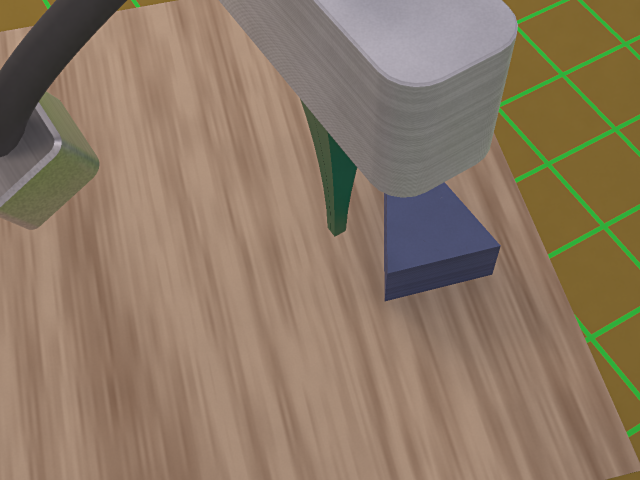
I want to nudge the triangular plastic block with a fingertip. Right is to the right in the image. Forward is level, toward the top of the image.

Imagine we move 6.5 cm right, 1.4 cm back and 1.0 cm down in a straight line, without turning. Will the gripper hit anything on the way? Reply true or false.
true
